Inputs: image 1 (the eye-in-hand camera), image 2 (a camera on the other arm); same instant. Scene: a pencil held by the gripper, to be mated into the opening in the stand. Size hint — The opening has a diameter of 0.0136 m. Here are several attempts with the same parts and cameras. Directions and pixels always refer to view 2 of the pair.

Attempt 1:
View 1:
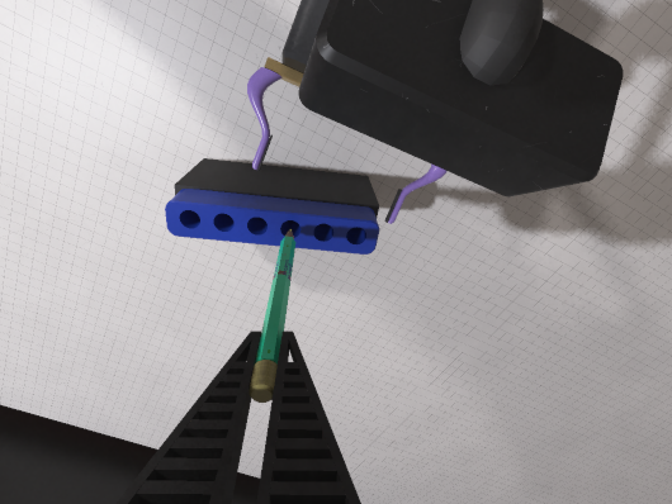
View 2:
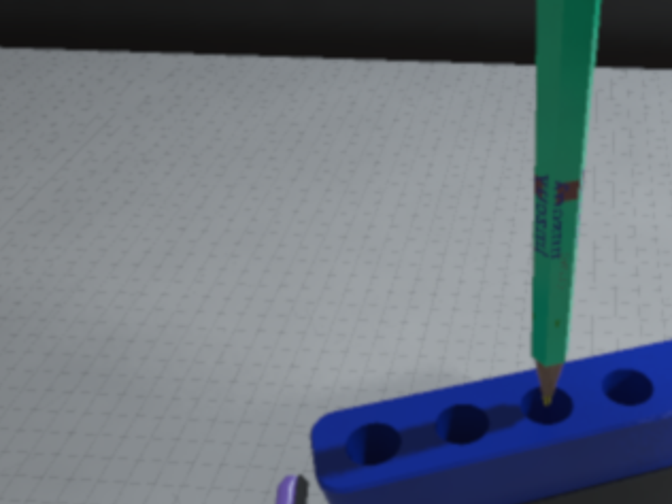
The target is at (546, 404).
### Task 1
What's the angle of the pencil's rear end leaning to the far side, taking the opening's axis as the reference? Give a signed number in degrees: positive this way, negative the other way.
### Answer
0

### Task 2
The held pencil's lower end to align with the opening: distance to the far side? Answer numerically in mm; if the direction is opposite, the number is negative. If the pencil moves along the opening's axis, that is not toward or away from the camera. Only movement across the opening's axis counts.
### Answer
0
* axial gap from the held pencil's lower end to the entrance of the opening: 0 mm

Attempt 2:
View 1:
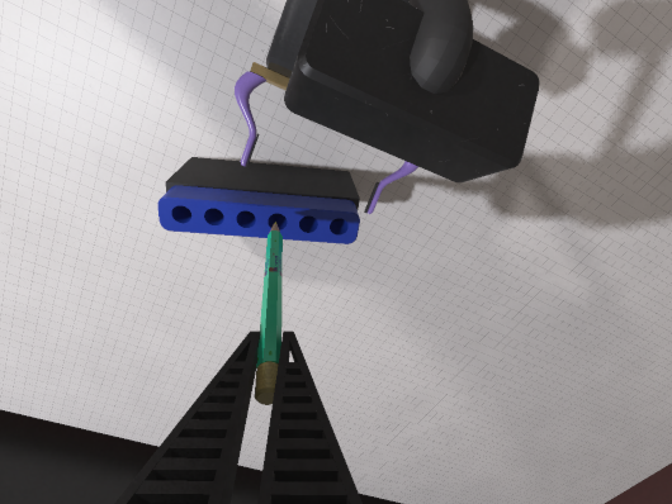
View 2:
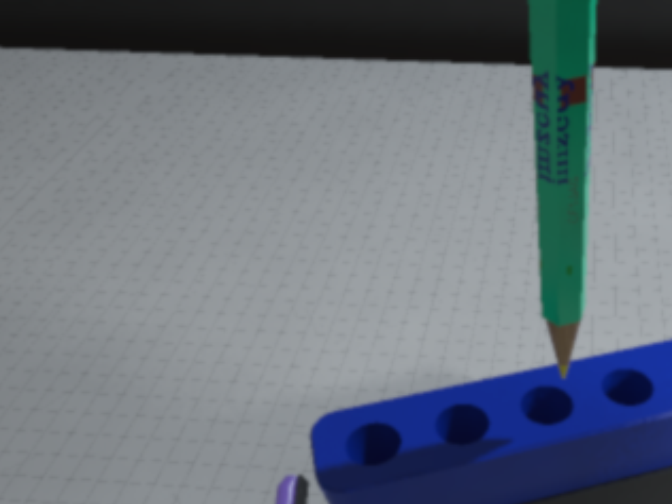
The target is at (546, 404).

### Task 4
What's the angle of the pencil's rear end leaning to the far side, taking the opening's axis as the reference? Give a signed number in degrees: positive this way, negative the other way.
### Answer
1

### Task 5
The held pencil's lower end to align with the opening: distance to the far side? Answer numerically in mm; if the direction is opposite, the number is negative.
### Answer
7
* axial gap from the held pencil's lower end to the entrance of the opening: 17 mm

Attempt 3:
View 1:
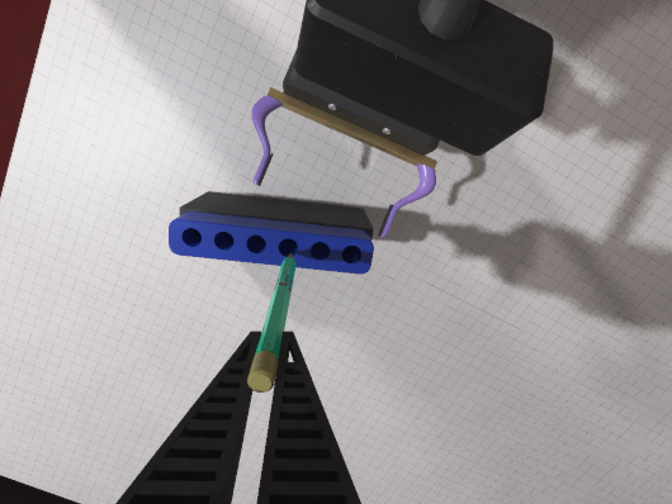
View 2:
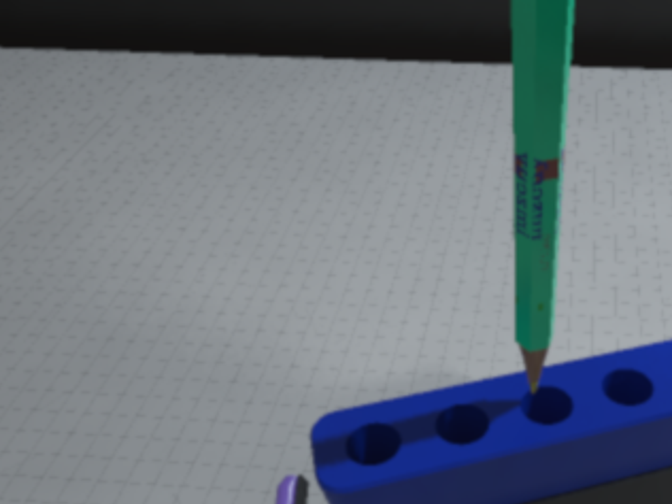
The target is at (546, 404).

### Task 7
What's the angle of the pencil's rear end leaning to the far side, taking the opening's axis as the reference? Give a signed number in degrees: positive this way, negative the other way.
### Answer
0

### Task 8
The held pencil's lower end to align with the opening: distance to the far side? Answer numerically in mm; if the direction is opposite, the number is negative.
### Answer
-2
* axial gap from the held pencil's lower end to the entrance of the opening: 3 mm

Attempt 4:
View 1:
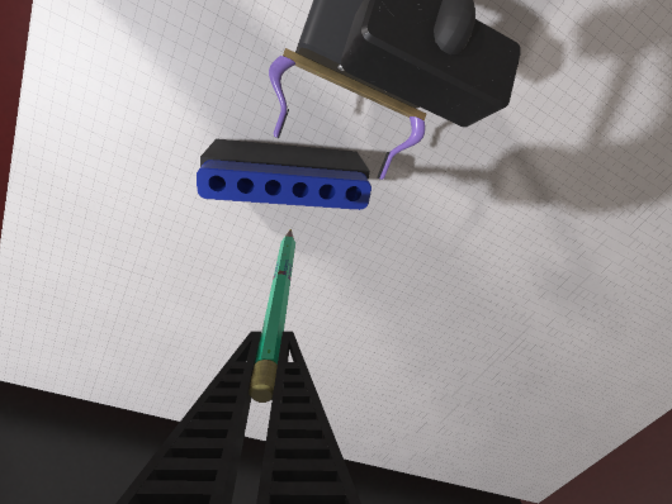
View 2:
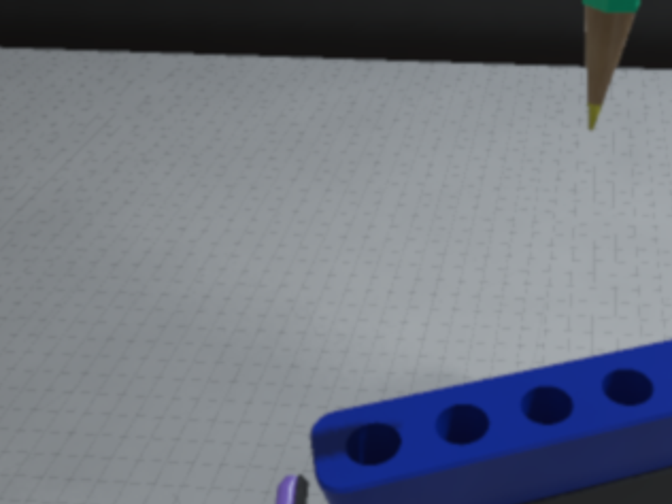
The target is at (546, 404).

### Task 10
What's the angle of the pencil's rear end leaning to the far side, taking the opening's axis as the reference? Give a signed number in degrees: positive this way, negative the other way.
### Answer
2

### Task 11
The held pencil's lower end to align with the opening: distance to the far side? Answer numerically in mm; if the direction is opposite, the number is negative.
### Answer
-8
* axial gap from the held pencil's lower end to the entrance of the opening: 60 mm

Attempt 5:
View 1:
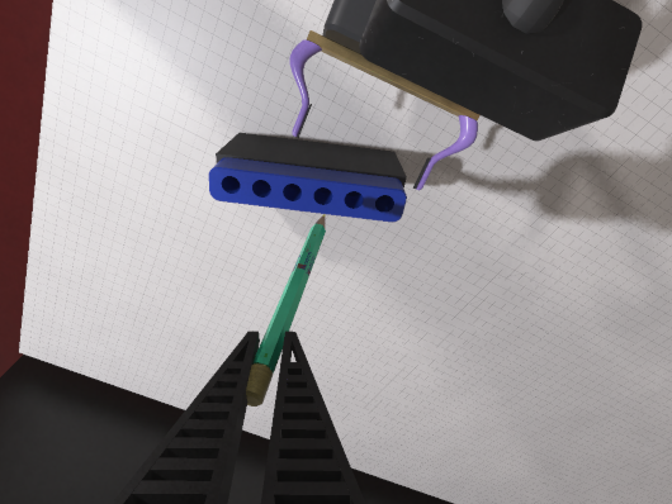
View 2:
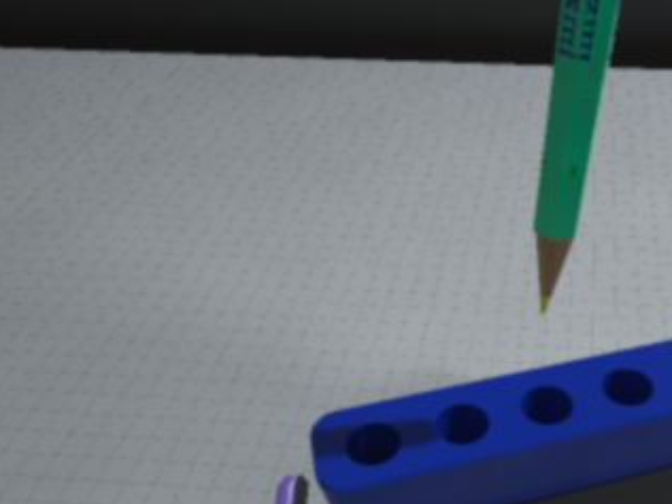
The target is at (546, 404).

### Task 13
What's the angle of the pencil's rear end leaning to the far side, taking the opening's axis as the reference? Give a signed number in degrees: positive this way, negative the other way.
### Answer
10

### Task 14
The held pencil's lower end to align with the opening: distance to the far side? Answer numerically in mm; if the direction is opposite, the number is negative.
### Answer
1
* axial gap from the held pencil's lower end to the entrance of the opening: 29 mm

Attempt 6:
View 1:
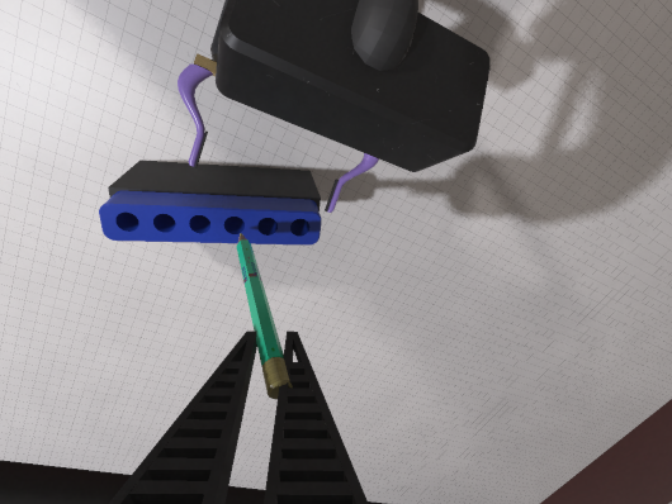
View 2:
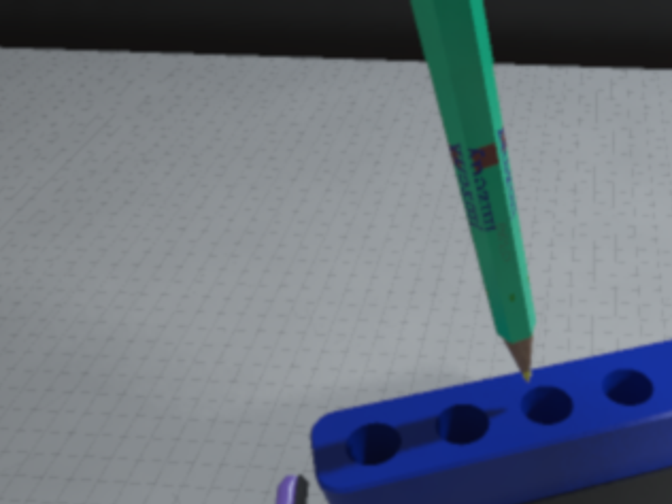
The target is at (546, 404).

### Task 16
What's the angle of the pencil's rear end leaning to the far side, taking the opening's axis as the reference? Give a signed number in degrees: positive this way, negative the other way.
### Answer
-4

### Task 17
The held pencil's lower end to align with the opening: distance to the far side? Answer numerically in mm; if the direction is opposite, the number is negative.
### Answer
0
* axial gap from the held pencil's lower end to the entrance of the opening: 8 mm
